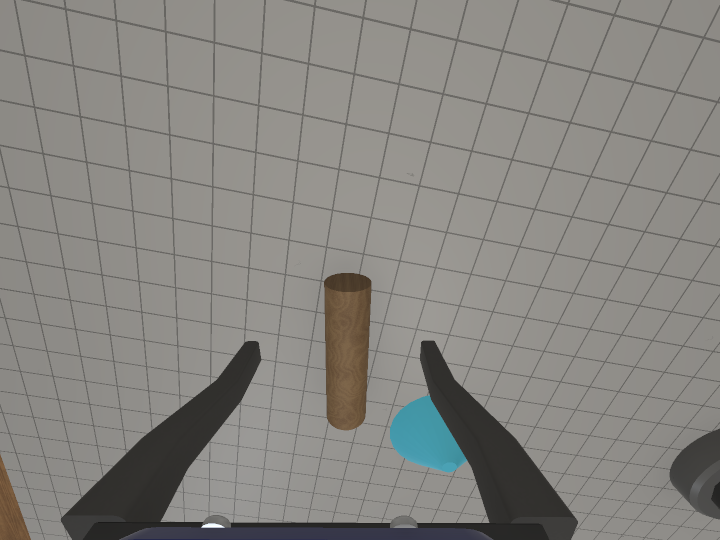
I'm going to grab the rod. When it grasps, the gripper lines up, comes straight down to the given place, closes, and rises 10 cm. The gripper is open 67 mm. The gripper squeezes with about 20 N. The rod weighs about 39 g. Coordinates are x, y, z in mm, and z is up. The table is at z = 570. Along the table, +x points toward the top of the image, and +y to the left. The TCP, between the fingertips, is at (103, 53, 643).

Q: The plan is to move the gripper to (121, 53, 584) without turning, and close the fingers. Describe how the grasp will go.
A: The fingers miss it, and close on air.
